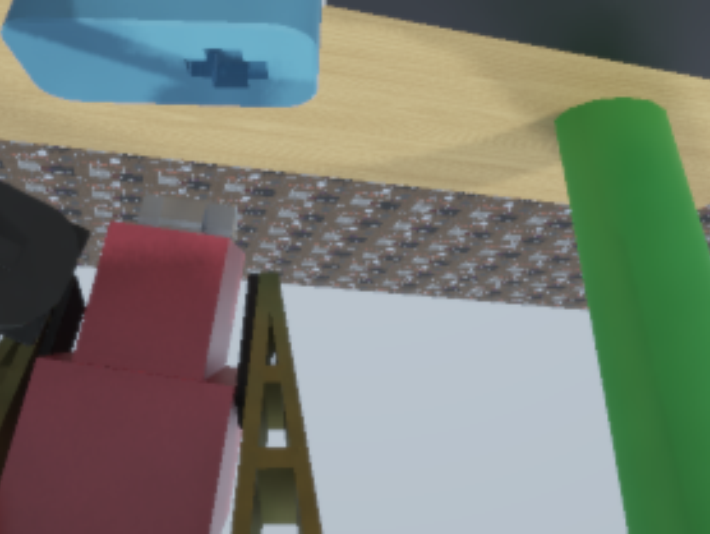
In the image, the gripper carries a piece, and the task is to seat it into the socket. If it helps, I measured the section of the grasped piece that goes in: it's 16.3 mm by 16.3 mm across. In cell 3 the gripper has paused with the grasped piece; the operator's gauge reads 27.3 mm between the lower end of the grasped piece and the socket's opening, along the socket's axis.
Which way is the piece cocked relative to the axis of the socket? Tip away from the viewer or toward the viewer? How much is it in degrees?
11 degrees toward
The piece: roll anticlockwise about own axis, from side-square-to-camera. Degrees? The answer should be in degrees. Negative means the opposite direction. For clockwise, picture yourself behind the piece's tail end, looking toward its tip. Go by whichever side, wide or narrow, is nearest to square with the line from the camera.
+10
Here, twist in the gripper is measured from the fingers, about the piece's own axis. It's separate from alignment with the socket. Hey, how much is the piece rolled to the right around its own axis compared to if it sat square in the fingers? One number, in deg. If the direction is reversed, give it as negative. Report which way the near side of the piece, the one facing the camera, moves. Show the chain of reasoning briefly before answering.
Across its tip, its midline runs from [150, 196] to [236, 208]
Square in the fingers, that would run from [151, 196] to [235, 208]
So it's rolled about 2° to the right
Final answer: +2
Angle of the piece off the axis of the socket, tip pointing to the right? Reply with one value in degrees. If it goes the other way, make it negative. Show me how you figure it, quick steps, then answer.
Tip at [193, 202]
30 mm back along its center line: [149, 406]
If it were straight, that would be at [160, 408]
The difference has a component of 12.0 px to the left
At about 6.62 px/mm, that's 12.0 / 6.62 = 1.8 mm
Its tail end leans asin(1.8 / 30) = 3° that way, so its tip points to the right
Final answer: +3
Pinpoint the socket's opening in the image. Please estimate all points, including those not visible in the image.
[227, 69]
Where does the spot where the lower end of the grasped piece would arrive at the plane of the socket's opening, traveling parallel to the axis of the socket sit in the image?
[215, 65]
